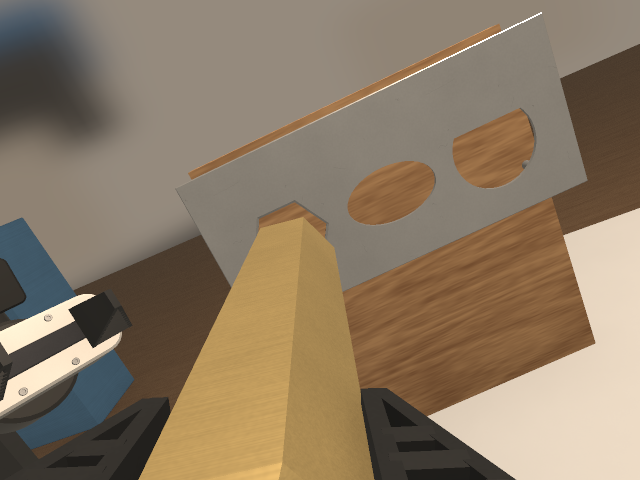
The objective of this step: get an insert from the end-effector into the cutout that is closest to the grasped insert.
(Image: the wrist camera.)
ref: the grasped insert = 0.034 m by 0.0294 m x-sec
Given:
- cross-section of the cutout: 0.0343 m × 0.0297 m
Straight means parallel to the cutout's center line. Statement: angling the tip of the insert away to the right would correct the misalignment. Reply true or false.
false

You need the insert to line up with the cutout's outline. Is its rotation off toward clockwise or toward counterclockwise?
It's off toward clockwise.

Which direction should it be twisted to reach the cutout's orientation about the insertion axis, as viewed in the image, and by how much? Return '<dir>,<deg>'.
counterclockwise,10

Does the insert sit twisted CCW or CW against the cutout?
It sits twisted 10° CW.
